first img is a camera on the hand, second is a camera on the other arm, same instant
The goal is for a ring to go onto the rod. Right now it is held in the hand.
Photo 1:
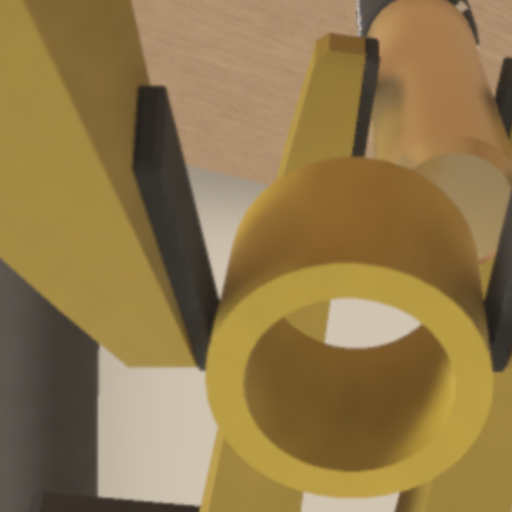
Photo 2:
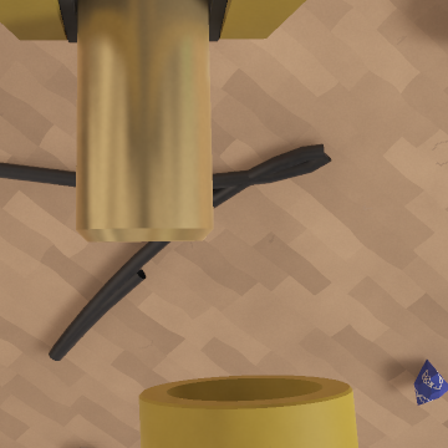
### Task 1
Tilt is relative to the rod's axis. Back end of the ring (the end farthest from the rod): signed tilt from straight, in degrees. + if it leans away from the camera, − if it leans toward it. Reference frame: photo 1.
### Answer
2°
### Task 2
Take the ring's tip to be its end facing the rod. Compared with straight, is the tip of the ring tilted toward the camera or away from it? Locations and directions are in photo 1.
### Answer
The tip is tilted 2° toward the camera.
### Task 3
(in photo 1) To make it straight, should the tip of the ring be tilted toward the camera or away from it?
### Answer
The tip should be tilted 2° away from the camera.
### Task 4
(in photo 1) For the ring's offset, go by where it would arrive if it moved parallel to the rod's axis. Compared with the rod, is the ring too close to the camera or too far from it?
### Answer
Too close
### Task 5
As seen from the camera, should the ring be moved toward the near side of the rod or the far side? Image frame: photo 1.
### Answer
far
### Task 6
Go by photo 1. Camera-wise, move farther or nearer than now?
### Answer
Farther
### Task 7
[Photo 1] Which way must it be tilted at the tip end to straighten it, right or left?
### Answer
left
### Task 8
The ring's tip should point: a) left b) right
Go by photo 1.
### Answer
a
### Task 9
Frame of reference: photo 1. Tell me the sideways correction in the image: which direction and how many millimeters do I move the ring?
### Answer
Right, 11.4 mm
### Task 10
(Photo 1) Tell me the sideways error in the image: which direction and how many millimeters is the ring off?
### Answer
Left, 11.4 mm
